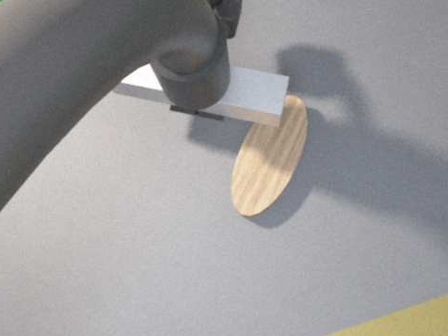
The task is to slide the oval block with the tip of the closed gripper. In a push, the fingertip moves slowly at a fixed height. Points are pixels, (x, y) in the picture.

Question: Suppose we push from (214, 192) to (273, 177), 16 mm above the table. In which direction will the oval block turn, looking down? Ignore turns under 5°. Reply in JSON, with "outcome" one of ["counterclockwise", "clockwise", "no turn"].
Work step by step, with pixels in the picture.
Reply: In the picture, it goes mostly right.
The center of mass is at (269, 157).
The push's line passes below the center of mass.
Pushing right, below the center of mass, turns it counterclockwise.
Answer: {"outcome": "counterclockwise"}
